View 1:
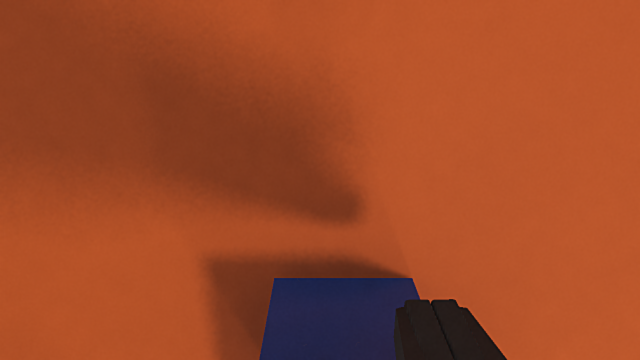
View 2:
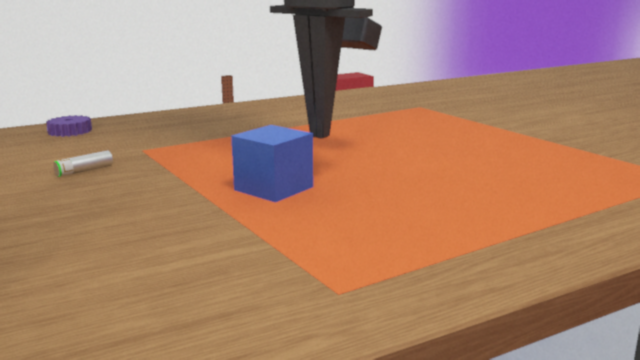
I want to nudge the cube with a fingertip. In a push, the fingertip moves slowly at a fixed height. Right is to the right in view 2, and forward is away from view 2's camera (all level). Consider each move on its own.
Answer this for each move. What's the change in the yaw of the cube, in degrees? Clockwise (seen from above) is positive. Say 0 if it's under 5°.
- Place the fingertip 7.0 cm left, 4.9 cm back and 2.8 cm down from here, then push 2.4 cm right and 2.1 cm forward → 0
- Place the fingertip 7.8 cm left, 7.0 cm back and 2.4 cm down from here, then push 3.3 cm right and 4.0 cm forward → 0
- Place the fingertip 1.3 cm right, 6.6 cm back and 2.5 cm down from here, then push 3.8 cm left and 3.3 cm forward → 0
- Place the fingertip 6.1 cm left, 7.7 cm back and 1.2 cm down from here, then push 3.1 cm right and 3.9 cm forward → -20
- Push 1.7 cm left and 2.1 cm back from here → 13
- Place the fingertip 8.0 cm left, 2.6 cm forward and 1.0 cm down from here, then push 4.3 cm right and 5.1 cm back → 0
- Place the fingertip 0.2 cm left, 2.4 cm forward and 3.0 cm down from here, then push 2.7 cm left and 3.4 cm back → 0
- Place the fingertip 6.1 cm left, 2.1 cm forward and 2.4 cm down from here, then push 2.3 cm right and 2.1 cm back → 19
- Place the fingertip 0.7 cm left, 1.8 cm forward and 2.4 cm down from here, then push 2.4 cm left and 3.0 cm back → 0
